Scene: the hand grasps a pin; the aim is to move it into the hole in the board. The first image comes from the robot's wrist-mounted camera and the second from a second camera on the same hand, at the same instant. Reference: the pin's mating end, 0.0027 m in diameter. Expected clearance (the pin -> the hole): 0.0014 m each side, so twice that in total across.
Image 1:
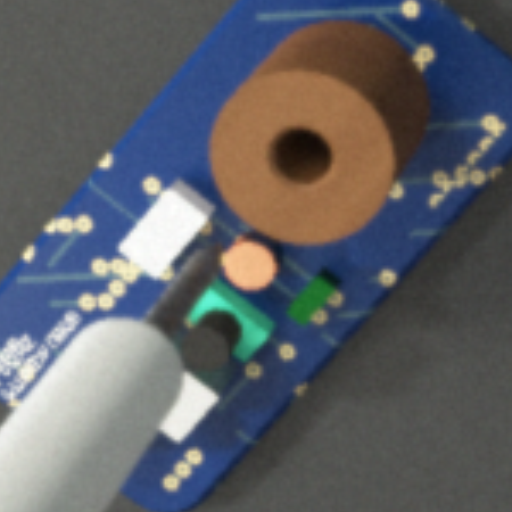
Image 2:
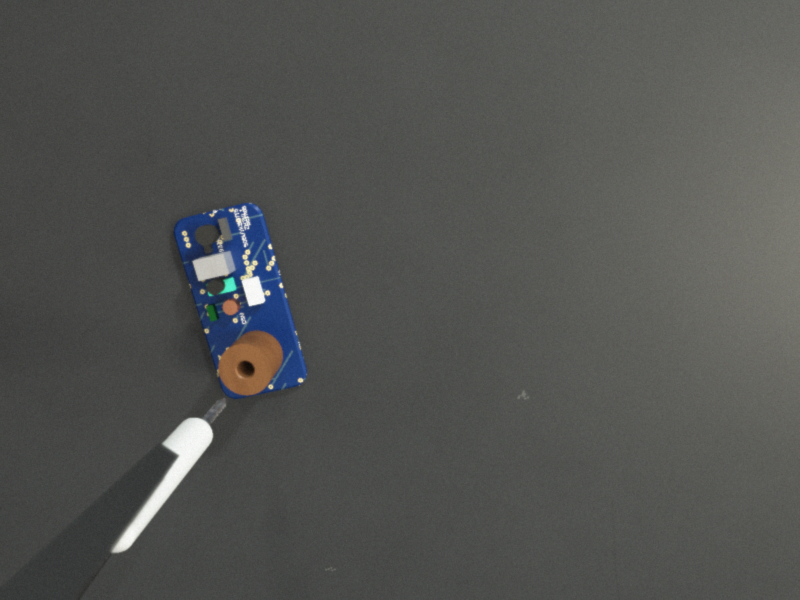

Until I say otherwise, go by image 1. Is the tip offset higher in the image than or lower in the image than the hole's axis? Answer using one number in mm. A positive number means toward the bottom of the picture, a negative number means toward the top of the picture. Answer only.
-1

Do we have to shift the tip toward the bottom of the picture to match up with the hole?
yes

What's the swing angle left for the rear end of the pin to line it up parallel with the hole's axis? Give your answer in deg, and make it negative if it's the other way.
0
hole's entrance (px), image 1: (301, 158)
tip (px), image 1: (220, 245)
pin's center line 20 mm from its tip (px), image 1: (142, 349)
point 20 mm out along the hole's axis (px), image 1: (240, 239)
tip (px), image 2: (225, 398)
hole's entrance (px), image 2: (245, 369)
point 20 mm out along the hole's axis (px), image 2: (226, 391)
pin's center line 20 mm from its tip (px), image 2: (201, 427)
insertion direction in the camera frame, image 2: [0.04, -0.22, 0.98]
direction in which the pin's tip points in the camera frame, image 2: [0.05, -0.22, 0.97]
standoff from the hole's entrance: 24 mm
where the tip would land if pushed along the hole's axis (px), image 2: (248, 371)
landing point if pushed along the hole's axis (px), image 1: (297, 145)

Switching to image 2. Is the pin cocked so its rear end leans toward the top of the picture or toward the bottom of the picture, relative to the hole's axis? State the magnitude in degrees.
0 deg
